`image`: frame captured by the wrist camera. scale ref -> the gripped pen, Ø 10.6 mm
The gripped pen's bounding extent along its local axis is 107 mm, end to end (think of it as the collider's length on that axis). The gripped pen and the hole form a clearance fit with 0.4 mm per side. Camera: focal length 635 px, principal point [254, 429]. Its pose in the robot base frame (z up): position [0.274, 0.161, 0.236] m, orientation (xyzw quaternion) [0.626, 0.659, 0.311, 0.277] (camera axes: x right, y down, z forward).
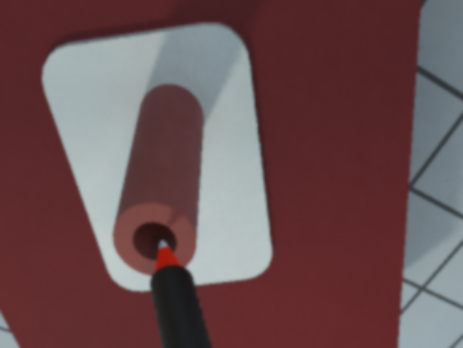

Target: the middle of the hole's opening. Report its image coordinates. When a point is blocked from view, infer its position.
[154, 241]

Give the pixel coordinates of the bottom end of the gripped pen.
[162, 242]

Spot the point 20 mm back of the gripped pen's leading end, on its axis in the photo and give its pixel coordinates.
[173, 291]

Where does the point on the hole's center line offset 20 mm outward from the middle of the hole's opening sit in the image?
[148, 289]

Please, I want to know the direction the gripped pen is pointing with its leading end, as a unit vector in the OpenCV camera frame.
[-0.22, -0.75, 0.62]

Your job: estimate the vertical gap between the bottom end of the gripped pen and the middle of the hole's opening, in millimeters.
3

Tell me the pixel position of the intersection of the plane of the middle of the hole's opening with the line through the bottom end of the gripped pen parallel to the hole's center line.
[163, 235]

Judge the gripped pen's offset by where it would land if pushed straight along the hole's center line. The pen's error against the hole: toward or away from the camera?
Toward

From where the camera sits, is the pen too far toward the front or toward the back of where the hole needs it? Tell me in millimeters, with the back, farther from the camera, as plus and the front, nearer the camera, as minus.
-2 mm

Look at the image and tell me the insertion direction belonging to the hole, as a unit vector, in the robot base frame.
[0.00, 0.00, -1.00]

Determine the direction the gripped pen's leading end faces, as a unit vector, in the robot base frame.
[-0.01, -0.20, -0.98]

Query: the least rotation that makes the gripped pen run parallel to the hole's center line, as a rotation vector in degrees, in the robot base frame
[12, -1, 0]

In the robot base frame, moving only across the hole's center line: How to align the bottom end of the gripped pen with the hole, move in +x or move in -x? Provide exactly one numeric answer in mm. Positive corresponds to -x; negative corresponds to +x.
-2

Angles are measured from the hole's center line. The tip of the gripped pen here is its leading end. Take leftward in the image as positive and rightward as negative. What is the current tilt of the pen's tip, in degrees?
12°

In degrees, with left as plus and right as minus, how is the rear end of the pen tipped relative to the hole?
-12°
